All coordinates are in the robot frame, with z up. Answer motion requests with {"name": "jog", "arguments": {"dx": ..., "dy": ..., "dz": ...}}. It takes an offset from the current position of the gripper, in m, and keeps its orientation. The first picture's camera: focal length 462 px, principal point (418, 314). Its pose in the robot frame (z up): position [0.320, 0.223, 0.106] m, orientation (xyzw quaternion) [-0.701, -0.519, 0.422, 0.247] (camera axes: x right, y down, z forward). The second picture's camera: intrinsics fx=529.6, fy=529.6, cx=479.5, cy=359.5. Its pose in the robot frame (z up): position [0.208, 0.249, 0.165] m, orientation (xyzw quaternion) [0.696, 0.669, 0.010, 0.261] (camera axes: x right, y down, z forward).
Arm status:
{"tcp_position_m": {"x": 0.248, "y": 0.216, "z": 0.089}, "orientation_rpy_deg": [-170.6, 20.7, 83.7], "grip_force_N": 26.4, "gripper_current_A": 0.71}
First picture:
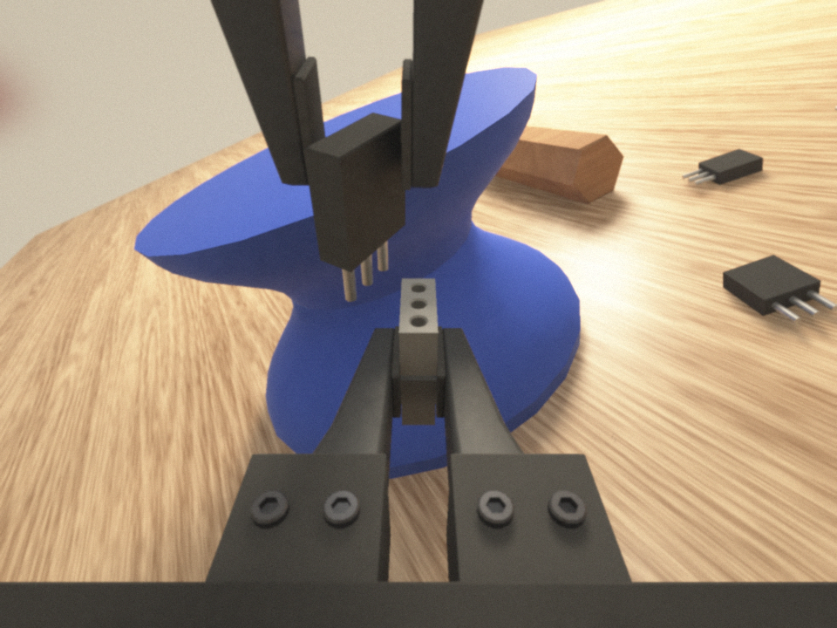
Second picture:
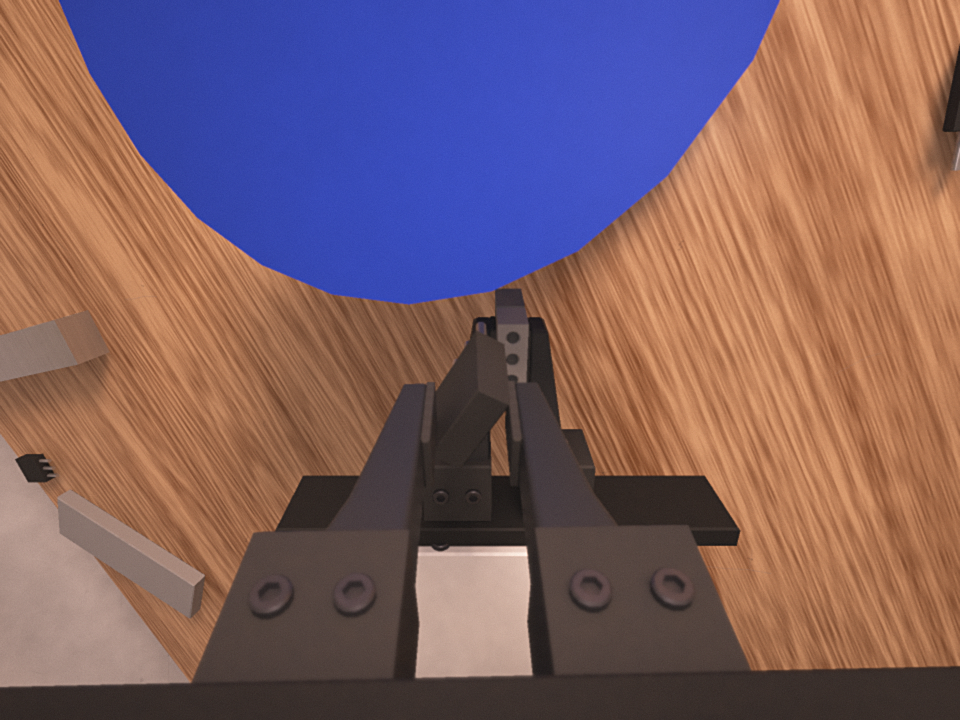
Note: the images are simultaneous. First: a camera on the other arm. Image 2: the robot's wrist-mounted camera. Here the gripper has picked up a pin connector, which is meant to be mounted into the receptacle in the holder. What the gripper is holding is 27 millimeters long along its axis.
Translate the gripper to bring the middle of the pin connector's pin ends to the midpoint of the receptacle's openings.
{"name": "jog", "arguments": {"dx": 0.005, "dy": 0.008, "dz": -0.005}}
